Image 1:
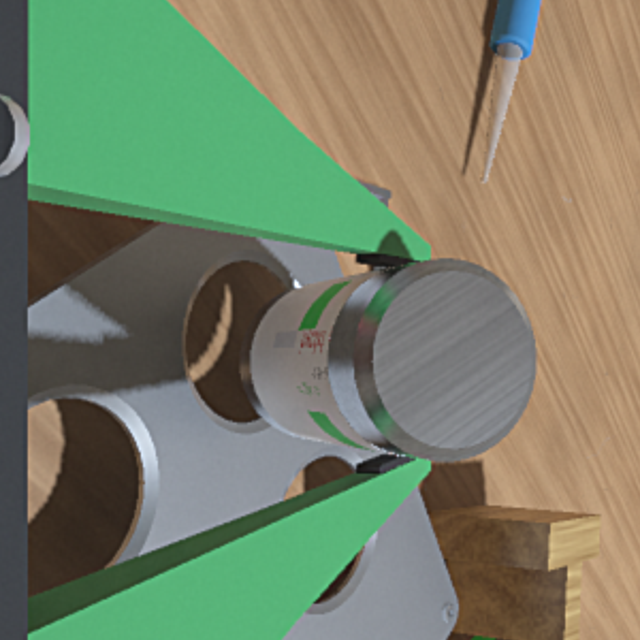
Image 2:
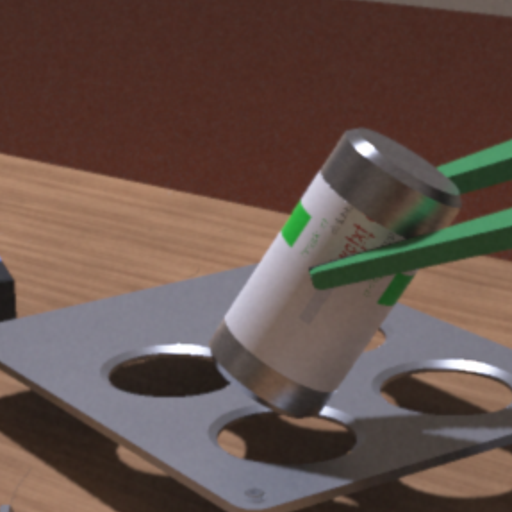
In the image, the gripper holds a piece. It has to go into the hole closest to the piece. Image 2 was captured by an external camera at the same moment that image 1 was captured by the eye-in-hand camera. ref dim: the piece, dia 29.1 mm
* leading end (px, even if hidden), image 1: (314, 361)
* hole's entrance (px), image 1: (252, 341)
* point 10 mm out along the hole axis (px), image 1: (294, 342)
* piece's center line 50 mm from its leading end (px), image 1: (428, 359)
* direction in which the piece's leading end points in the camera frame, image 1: [-0.55, 0.04, 0.83]
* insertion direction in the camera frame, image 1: [-0.91, 0.00, 0.42]
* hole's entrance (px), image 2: (286, 432)
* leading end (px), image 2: (260, 383)
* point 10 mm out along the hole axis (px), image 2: (286, 390)
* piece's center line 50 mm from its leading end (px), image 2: (384, 197)
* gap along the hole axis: 10.3 mm
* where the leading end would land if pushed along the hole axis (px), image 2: (260, 426)
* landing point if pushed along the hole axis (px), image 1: (271, 360)

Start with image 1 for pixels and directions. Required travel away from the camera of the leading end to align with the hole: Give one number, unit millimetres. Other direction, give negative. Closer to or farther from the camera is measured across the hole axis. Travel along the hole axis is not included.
-5.5

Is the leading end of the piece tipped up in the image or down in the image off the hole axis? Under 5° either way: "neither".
neither

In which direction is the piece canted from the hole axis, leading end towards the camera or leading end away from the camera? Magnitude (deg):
away, 32°

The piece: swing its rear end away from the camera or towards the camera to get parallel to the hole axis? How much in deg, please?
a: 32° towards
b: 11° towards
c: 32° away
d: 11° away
c
